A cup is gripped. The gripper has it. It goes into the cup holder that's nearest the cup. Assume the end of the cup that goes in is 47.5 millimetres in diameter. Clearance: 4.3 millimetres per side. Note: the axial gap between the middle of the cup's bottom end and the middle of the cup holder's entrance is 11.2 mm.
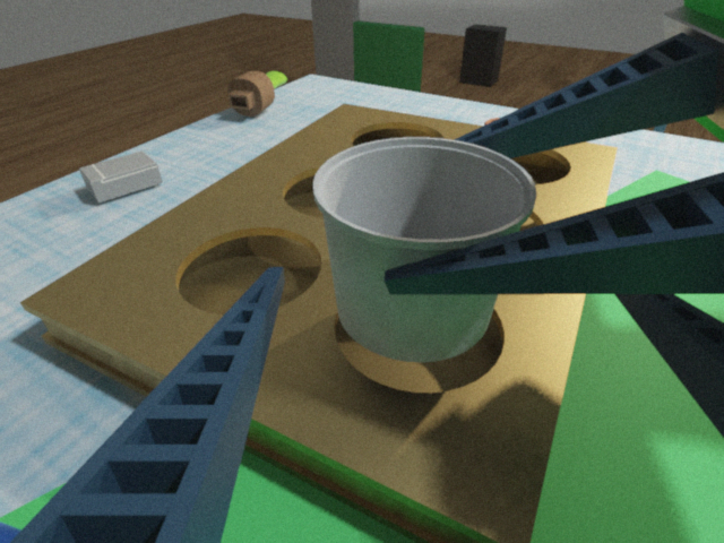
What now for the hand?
It's lined up and straight, so guide it straight in.
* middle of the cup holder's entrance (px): [418, 323]
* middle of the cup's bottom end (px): [412, 304]
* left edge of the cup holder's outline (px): [336, 315]
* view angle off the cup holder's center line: 46°
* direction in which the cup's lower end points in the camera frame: [0.02, 0.78, 0.62]
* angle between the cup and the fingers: 69°
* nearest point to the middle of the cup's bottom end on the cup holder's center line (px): [420, 298]
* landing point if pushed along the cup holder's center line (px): [410, 329]
